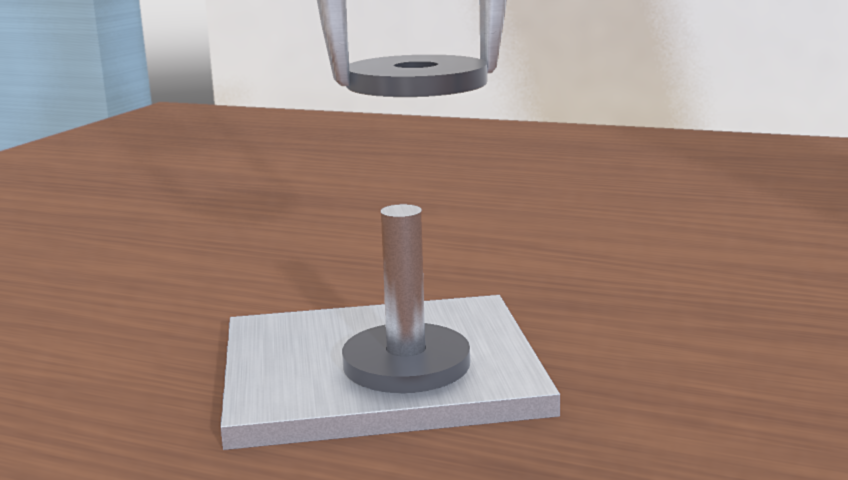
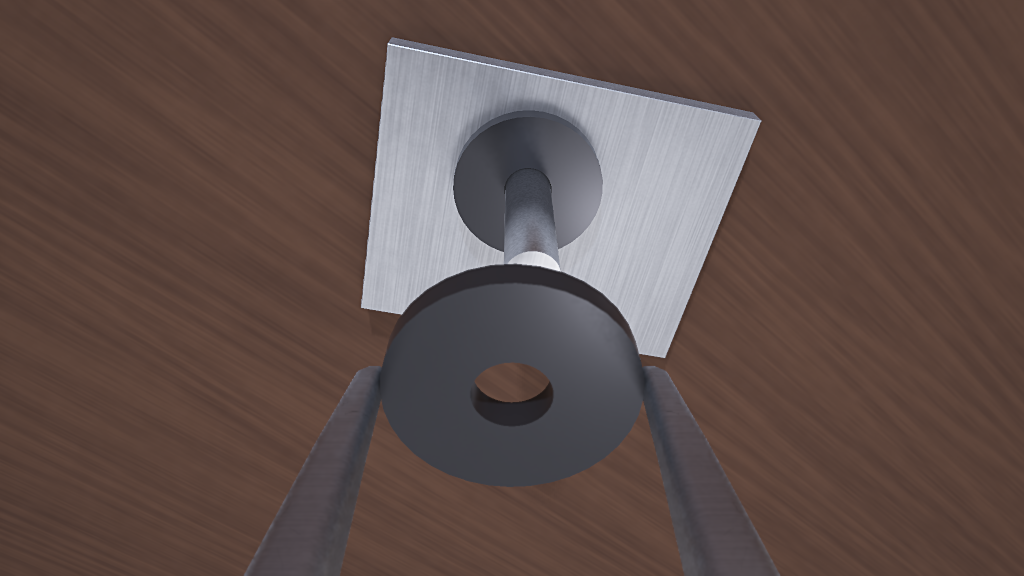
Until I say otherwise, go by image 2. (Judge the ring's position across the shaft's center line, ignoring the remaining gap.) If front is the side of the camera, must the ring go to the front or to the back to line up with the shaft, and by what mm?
To the back, 5.5 mm.

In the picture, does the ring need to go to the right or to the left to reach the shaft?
It needs to go to the right.
